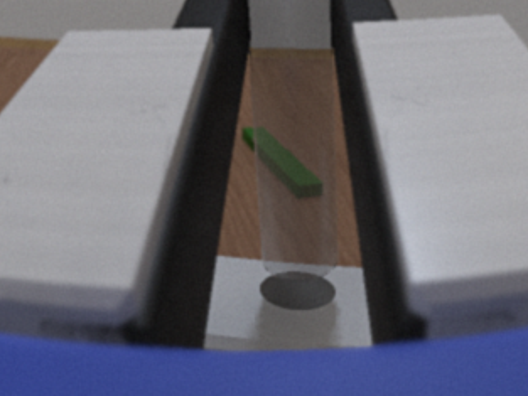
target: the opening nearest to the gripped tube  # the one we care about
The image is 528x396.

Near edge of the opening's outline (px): (296, 310)
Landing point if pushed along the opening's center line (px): (298, 294)
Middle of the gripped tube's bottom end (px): (300, 264)
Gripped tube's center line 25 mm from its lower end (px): (294, 145)
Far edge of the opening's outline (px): (299, 271)
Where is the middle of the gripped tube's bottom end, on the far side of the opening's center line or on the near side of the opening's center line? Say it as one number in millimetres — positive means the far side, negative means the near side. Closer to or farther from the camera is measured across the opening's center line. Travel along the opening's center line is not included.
-1.6
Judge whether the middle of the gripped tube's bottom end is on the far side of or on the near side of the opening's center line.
Near side
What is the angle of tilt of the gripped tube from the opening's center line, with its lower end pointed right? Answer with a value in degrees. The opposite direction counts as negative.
+6
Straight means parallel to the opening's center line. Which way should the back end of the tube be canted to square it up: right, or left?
It should be canted right.
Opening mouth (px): (297, 289)
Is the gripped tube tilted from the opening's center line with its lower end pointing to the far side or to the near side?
Far side
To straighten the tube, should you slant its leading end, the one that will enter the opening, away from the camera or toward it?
toward
